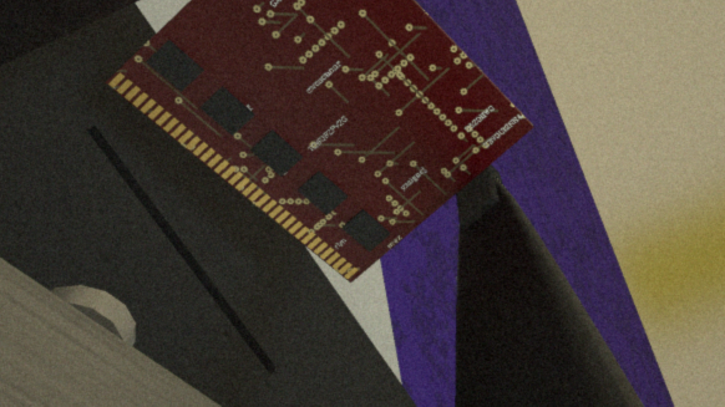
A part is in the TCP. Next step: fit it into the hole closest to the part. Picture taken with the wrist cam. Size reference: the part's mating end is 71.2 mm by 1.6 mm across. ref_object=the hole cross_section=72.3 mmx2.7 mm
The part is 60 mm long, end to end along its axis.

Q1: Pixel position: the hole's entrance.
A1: (186,255)
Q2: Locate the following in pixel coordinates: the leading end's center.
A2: (238,189)
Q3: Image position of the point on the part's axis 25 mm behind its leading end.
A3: (316,118)
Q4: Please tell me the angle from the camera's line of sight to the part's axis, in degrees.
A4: 60
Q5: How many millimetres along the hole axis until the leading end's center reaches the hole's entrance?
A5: 19.7 mm
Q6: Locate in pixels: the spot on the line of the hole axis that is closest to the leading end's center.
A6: (250,223)
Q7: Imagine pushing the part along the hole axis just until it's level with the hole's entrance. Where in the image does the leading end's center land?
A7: (175,222)
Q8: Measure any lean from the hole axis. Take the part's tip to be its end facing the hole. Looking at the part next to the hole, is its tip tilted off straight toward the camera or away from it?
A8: Its tip is tilted off toward the camera.
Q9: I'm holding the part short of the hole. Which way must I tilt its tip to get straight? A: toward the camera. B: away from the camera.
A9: B
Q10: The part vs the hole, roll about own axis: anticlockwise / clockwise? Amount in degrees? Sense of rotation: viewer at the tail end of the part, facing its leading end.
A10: 8 deg anticlockwise
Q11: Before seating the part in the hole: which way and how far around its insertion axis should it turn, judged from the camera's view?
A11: clockwise 8°
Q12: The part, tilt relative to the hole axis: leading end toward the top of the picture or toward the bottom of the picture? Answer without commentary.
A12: Down
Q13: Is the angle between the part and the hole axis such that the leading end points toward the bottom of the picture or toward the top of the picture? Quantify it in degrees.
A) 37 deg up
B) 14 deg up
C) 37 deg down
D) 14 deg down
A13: D
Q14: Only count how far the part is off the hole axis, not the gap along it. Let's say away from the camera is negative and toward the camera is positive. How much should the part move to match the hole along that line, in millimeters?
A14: +1.3 mm
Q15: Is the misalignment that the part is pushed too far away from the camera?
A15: Yes
